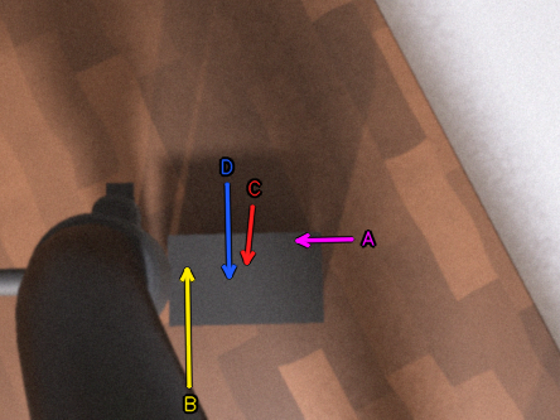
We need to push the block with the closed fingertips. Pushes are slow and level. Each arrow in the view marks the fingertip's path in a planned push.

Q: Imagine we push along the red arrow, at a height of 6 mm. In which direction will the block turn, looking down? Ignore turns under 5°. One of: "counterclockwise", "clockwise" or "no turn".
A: no turn
